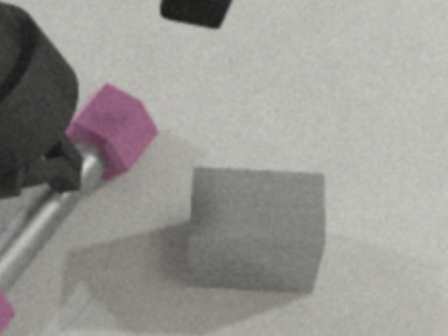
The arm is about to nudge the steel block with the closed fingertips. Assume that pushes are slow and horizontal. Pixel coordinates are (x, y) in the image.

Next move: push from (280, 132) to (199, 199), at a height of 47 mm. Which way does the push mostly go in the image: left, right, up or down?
left

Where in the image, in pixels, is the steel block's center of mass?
(253, 231)

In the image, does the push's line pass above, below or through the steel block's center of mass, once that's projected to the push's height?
Above it

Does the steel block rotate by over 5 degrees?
Yes
